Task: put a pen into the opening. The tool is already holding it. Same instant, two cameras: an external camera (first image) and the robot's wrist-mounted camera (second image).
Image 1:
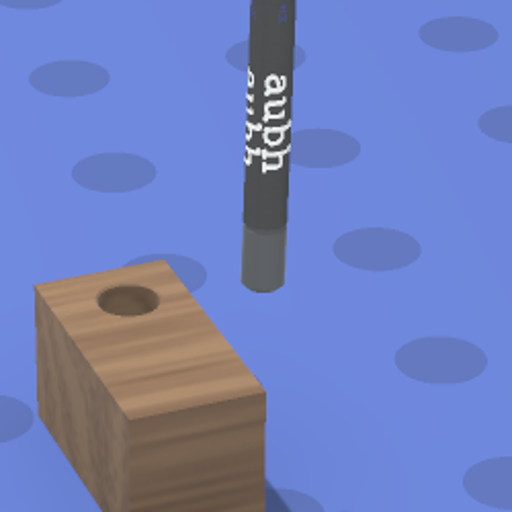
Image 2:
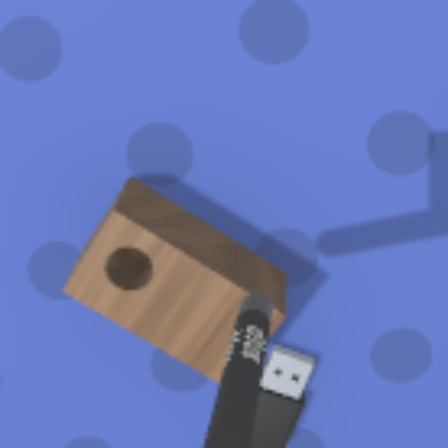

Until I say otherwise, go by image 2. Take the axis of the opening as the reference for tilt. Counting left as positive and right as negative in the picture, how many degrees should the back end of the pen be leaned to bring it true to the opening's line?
-3°

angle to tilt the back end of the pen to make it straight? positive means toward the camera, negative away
-5°

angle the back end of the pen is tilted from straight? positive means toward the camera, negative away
+5°

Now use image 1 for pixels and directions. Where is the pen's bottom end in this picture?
(262, 286)

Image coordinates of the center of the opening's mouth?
(128, 299)

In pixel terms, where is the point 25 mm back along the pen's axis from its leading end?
(267, 154)

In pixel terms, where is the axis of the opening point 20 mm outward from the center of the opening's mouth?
(127, 203)

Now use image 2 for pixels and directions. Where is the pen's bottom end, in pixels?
(256, 307)

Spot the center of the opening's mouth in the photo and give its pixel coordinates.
(129, 269)

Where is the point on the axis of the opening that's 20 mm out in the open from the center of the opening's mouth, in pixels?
(116, 302)

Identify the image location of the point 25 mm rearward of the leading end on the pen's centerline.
(248, 345)

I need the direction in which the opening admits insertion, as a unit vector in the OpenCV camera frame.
[-0.04, -0.51, 0.86]

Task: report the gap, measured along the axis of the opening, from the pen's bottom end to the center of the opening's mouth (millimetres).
14.8

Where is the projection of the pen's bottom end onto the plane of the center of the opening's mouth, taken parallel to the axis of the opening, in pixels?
(258, 282)

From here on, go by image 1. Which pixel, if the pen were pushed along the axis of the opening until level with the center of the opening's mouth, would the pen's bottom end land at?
(261, 358)
